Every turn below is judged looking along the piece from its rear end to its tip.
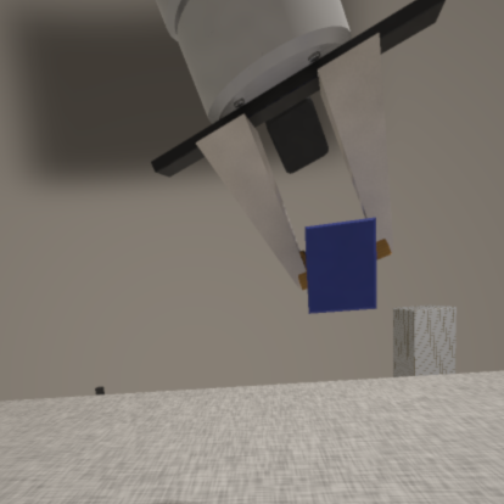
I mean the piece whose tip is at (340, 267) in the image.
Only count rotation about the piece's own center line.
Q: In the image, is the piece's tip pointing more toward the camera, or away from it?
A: Toward

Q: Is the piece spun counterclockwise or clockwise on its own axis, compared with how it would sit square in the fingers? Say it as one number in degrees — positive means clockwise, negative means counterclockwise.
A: -17
